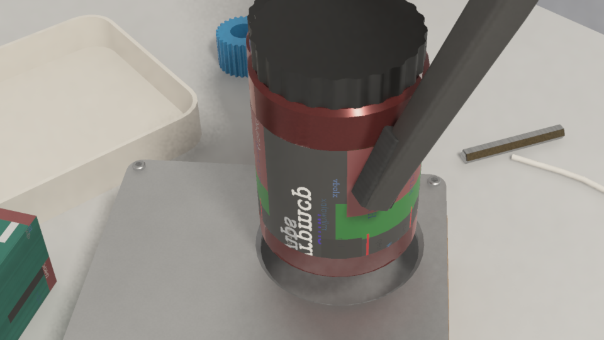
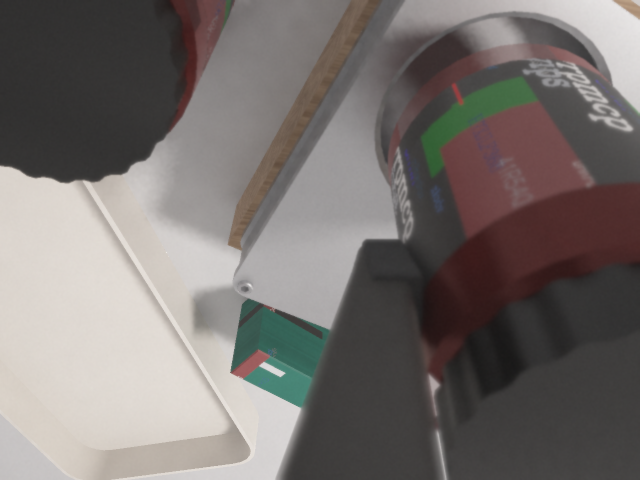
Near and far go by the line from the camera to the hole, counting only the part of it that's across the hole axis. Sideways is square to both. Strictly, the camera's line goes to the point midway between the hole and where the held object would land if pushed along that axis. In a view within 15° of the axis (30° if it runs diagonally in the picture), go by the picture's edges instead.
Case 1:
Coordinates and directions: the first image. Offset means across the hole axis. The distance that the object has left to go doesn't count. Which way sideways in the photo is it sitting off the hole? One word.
left

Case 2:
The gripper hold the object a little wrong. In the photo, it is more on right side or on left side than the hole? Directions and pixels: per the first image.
Left side
